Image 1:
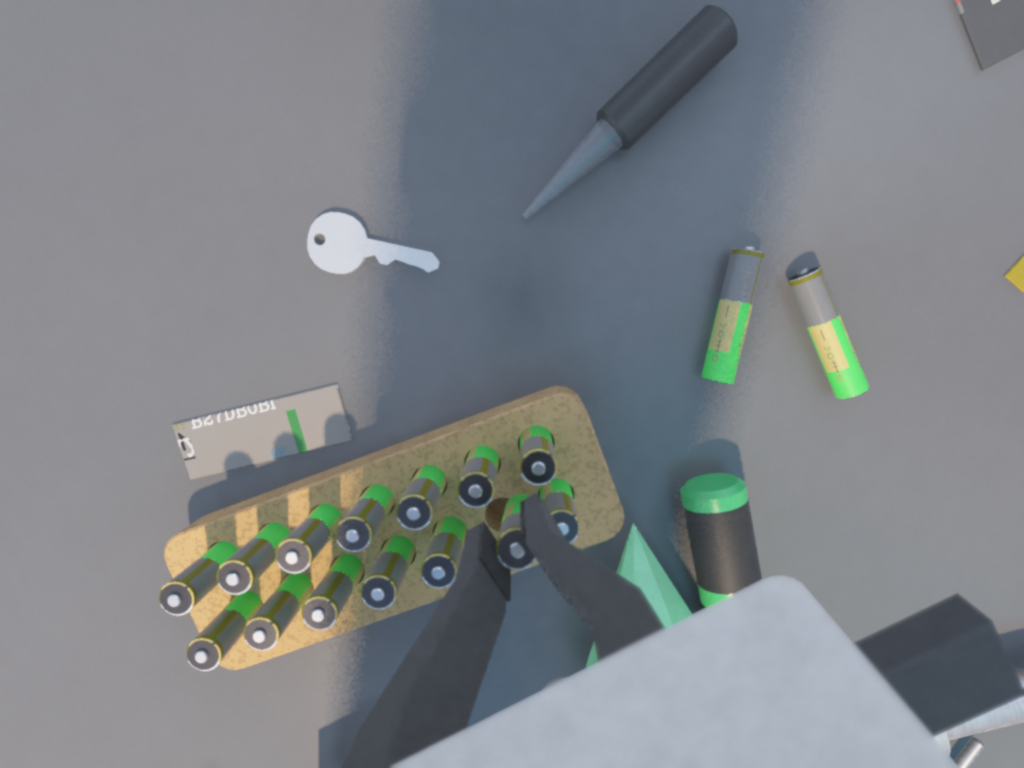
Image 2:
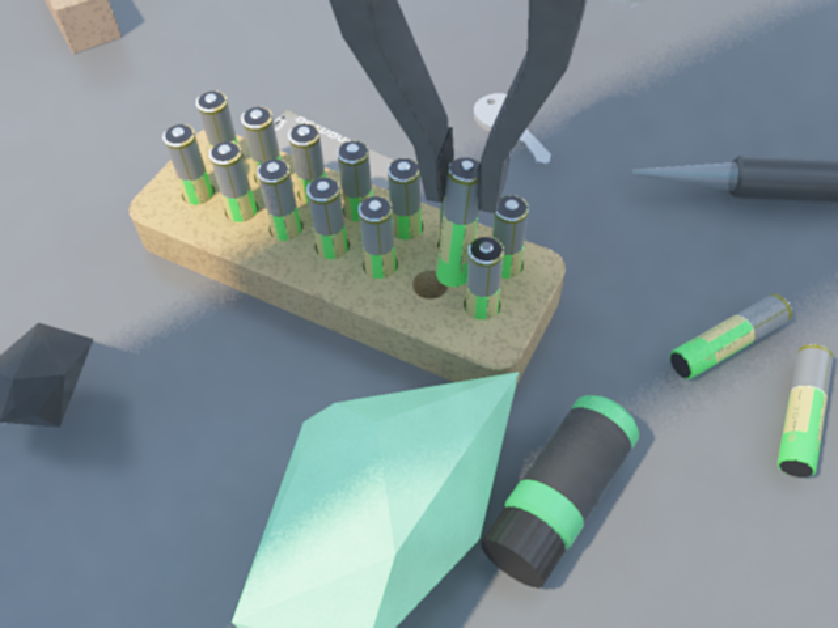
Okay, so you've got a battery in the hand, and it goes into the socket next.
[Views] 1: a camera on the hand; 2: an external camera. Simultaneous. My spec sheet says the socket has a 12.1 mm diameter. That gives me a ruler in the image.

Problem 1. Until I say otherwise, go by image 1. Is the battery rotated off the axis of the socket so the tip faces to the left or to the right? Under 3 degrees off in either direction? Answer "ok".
ok
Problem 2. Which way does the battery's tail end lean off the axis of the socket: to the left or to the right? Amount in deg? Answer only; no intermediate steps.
left, 2 degrees
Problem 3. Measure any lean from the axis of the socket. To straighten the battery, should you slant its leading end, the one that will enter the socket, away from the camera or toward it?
toward
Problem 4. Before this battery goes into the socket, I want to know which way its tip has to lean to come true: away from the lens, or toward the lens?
Toward the lens
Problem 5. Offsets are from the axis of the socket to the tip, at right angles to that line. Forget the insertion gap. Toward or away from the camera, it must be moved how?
Away from the camera
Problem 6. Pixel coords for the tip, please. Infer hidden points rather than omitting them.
[521, 510]
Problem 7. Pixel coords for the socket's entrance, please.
[502, 514]
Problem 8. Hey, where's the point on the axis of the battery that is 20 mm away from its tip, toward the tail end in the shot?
[519, 525]
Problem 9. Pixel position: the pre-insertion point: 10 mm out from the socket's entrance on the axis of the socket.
[501, 526]
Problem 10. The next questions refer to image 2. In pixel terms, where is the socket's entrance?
[430, 284]
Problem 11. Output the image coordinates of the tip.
[452, 275]
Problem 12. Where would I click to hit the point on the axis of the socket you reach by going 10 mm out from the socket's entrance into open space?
[430, 265]
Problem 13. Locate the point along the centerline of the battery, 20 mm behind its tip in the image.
[458, 230]
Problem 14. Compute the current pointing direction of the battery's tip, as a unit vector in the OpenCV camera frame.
[-0.06, 0.65, 0.75]
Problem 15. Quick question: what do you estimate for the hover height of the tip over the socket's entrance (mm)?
6.8 mm
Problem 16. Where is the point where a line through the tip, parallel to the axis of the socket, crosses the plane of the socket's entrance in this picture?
[452, 288]
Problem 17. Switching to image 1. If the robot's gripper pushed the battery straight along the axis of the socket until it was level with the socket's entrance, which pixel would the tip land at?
[521, 502]
